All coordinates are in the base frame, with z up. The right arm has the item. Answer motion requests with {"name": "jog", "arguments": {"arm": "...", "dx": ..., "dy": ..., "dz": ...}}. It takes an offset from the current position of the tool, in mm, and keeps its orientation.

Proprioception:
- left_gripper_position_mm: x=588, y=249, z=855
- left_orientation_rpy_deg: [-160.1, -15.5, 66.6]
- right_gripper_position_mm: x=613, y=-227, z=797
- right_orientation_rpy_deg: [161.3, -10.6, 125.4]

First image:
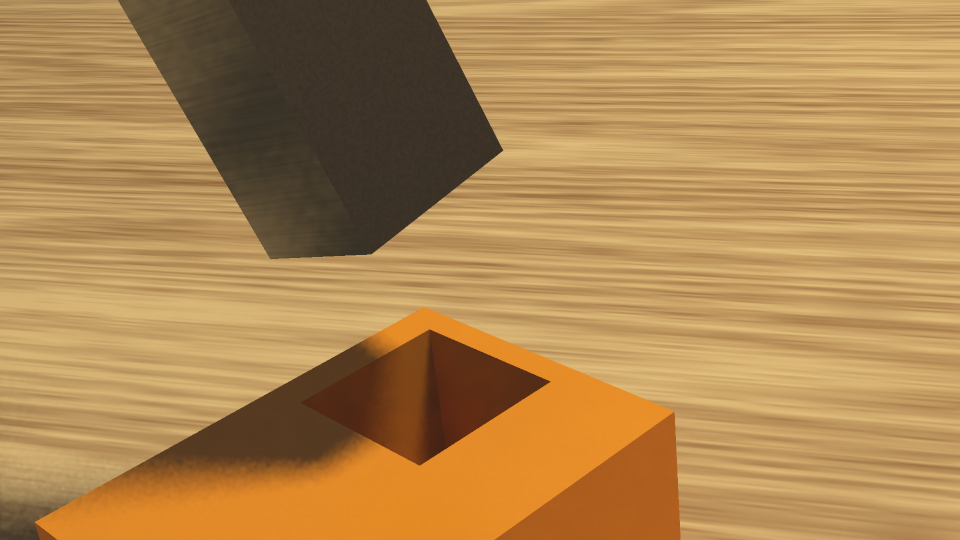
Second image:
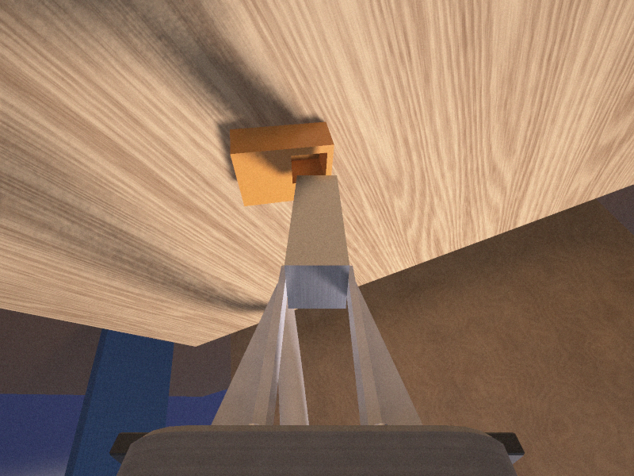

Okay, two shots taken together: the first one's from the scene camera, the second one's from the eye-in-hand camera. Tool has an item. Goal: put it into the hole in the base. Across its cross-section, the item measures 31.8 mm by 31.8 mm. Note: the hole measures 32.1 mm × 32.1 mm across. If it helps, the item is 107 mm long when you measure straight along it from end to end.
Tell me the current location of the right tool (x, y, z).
x=613, y=-227, z=797

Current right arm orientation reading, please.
[161.3, -10.6, 125.4]

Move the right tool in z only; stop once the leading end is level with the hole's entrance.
{"name": "jog", "arguments": {"arm": "right", "dx": 0, "dy": 0, "dz": -36}}
